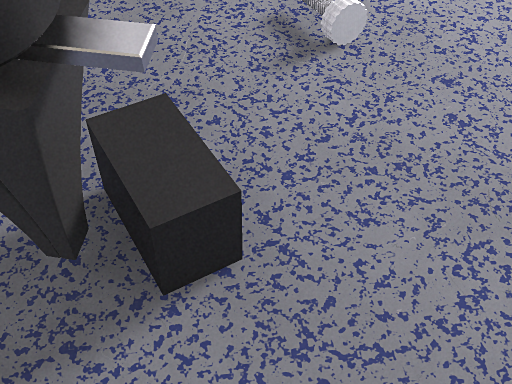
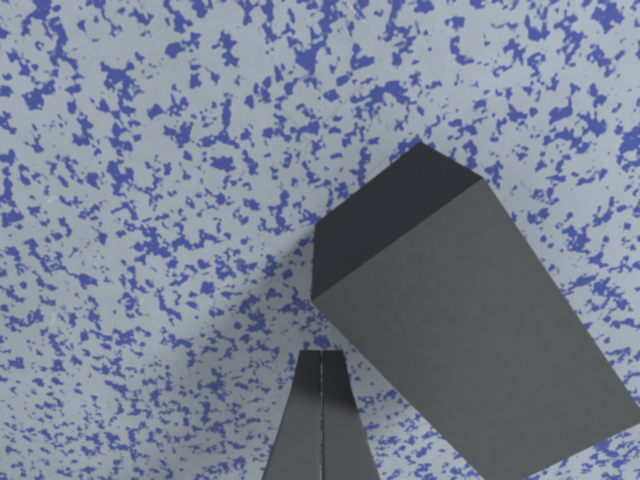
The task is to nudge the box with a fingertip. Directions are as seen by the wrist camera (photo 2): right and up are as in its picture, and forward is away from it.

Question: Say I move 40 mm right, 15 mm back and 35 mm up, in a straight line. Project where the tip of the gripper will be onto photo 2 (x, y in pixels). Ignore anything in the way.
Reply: [465, 256]

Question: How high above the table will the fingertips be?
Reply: 11 mm

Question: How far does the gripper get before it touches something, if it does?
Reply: About 13 mm
